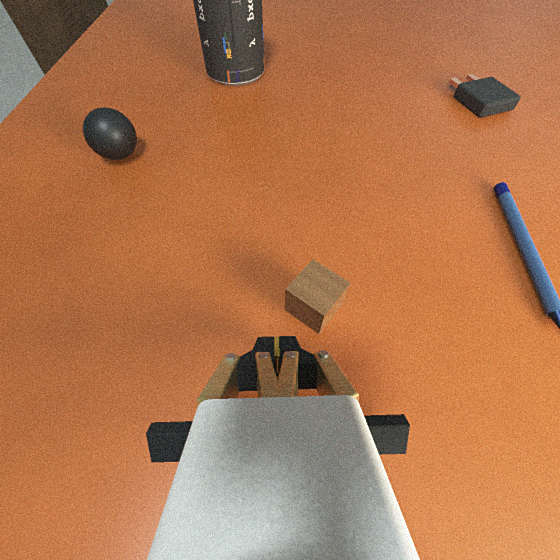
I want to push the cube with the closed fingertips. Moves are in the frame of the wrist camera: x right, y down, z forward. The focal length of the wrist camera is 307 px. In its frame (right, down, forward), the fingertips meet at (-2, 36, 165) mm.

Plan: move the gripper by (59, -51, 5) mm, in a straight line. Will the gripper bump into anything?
Yes.

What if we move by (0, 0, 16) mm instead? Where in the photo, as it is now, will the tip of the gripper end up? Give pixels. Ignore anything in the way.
(277, 341)
